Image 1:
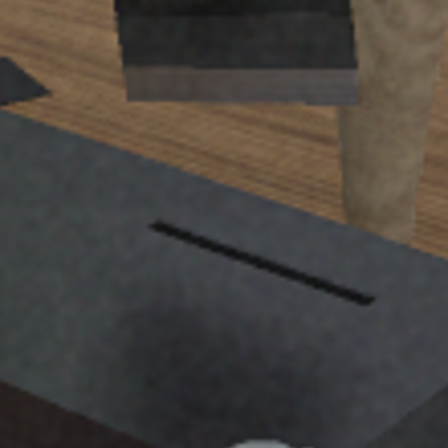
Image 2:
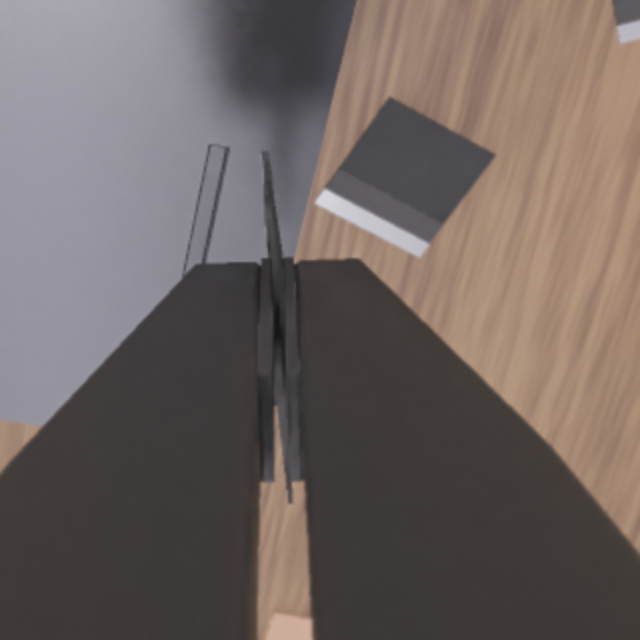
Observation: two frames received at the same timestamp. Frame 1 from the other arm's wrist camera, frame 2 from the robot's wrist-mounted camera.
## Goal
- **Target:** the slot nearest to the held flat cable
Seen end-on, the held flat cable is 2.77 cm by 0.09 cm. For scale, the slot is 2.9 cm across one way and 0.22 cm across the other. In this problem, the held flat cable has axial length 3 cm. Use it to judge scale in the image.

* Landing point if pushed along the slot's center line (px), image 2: (268, 203)
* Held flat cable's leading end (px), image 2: (269, 260)
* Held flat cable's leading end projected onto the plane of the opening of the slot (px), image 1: (241, 213)
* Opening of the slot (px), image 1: (257, 260)
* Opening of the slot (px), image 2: (199, 244)
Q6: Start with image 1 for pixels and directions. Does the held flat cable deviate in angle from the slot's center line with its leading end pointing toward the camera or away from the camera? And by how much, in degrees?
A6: Toward, 6.3°
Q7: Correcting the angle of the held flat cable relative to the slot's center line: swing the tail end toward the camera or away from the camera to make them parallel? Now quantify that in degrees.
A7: Toward, 6.3°
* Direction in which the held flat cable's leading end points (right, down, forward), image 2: [-0.05, -0.29, 0.96]
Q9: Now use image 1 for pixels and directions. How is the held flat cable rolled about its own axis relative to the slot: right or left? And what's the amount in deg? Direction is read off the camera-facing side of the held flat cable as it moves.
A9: Right, 13.3°
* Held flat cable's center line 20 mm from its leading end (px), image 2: (279, 336)
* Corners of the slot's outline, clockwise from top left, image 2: (210, 146), (227, 149), (188, 336), (172, 333)
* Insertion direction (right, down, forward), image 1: [-0.02, 0.92, 0.40]
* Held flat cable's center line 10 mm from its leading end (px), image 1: (230, 14)
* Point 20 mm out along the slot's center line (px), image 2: (192, 335)
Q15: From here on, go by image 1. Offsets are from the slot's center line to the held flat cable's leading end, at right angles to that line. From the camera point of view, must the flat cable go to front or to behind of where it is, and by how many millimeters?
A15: To front, 10.7 mm
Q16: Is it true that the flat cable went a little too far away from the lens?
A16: Yes
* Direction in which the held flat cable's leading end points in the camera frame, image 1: [0.11, 0.95, 0.30]
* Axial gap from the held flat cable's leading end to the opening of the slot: 13.6 mm
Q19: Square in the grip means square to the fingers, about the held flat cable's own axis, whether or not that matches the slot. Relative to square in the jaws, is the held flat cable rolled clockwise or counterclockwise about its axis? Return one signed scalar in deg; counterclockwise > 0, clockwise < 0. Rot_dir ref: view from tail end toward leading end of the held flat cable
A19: 0.2
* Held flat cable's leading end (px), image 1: (242, 102)
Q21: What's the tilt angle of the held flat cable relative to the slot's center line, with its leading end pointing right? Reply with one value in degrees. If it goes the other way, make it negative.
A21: 7.5
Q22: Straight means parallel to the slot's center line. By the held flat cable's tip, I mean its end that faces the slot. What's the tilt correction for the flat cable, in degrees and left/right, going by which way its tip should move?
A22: 7.5° left
